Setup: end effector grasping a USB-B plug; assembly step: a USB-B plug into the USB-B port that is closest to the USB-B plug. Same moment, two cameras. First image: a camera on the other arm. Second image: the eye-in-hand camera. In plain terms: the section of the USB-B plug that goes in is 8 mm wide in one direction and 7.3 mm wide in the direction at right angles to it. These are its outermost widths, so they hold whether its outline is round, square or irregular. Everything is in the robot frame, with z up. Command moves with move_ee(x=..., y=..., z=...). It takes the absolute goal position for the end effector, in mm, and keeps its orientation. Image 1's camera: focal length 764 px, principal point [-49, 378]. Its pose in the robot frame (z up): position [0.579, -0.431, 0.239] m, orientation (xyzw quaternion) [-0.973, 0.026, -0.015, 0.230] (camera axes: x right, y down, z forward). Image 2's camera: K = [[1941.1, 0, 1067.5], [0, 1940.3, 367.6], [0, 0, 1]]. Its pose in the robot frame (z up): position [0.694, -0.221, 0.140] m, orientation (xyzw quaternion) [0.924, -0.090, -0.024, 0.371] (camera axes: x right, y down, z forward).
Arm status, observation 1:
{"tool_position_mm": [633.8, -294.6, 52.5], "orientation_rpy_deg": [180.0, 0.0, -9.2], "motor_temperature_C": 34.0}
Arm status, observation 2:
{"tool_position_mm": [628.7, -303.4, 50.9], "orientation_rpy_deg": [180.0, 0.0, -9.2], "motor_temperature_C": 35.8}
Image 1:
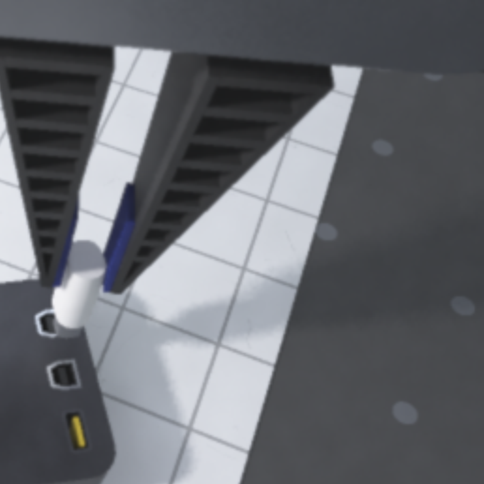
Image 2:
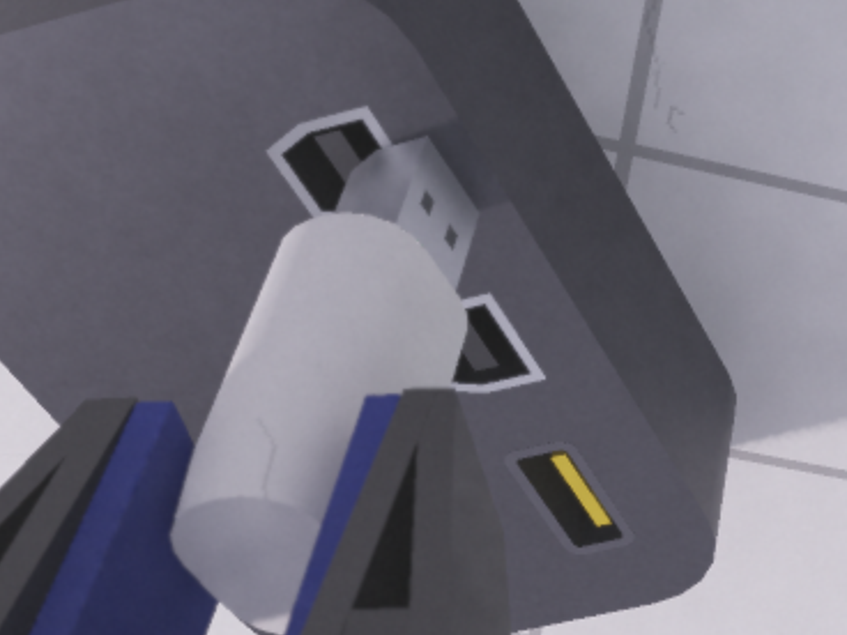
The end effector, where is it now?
[628.7, -303.4, 50.9]
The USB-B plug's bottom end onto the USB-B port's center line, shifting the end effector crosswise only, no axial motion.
move_ee(x=624.1, y=-301.2, z=50.9)
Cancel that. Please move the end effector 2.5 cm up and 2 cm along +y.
move_ee(x=628.7, y=-283.4, z=75.9)
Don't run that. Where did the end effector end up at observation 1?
[633.8, -294.6, 52.5]
